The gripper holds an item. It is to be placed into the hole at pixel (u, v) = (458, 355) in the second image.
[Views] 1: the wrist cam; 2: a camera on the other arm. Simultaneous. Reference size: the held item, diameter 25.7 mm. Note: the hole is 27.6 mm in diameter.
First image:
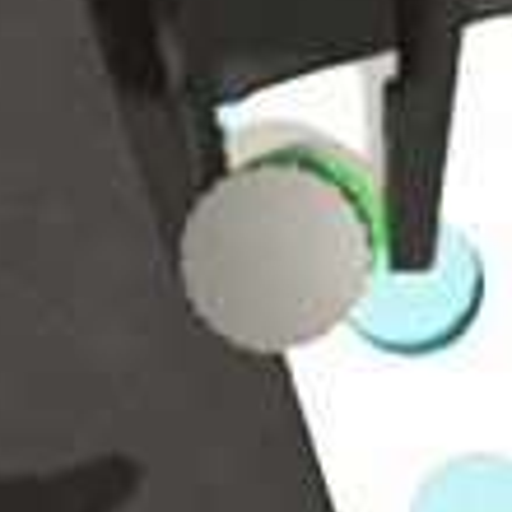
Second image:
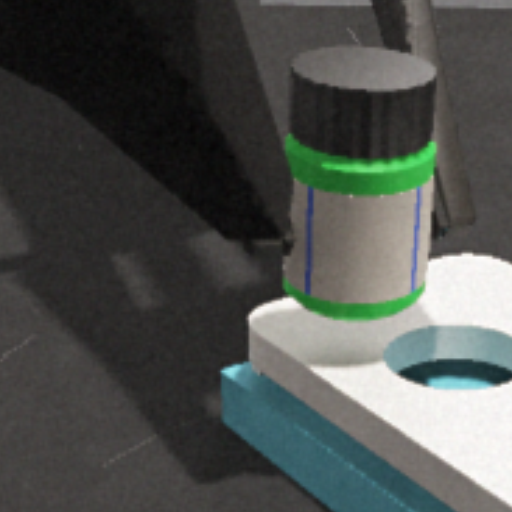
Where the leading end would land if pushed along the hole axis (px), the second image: (354, 339)
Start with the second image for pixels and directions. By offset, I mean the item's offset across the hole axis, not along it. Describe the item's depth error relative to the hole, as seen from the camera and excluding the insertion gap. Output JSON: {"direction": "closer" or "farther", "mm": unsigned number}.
{"direction": "farther", "mm": 6.3}
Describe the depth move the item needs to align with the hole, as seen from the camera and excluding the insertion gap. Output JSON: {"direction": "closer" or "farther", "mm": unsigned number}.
{"direction": "closer", "mm": 6.3}
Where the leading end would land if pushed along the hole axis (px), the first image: (319, 214)
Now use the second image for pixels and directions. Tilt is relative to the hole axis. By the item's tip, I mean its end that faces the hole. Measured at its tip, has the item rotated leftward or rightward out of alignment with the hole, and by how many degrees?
Leftward, 2°
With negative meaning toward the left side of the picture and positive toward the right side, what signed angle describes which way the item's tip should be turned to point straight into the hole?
+2°
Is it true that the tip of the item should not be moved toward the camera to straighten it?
No
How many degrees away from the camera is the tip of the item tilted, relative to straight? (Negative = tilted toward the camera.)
5°
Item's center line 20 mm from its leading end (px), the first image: (298, 233)
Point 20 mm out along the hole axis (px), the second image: (463, 255)
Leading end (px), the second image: (355, 292)
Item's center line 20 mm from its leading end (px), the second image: (359, 193)
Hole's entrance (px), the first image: (410, 285)
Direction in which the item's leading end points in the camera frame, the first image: [0.07, -0.25, 0.96]
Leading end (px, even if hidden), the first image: (313, 216)
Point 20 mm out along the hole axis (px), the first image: (407, 298)
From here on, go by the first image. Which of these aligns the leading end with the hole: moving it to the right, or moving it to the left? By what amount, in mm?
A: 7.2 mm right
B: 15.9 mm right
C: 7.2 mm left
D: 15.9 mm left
B
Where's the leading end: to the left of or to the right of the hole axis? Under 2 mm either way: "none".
Left
